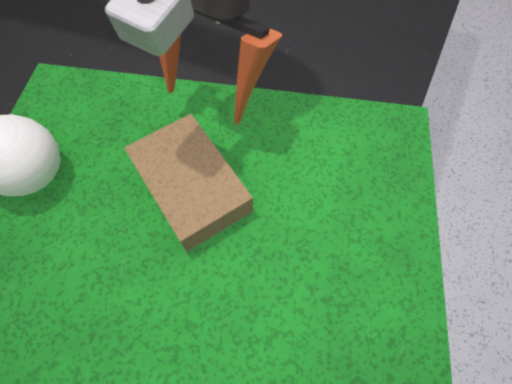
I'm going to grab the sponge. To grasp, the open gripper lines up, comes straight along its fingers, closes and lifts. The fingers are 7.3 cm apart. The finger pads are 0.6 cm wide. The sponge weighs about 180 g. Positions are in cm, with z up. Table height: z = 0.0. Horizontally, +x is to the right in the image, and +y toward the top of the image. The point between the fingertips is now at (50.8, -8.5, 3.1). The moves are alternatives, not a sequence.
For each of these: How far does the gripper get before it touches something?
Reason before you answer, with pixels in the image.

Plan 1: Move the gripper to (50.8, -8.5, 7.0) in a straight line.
Path of the gripper's tip: (203, 107) to (197, 78)
Height above the table: 3.1 cm to 7.0 cm
Nothing is in the way.
Answer: All the way

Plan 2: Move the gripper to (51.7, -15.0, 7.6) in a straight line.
Path of the gripper's tip: (203, 107) to (202, 136)
Height above the table: 3.1 cm to 7.6 cm
Nothing is in the way.
Answer: All the way
